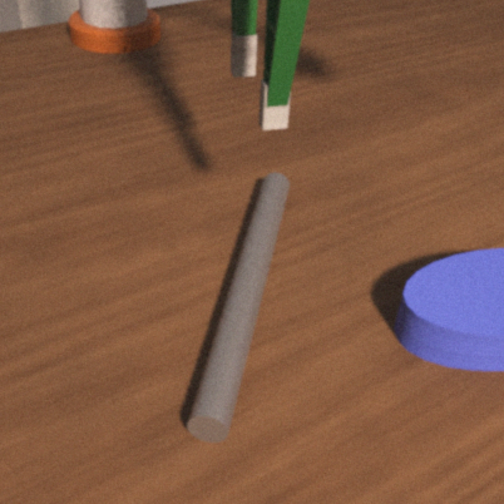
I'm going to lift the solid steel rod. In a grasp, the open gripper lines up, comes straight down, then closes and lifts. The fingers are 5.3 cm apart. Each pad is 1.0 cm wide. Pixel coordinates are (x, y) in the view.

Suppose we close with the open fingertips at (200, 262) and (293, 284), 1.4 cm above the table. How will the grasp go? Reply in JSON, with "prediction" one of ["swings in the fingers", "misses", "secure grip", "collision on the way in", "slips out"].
{"prediction": "slips out"}
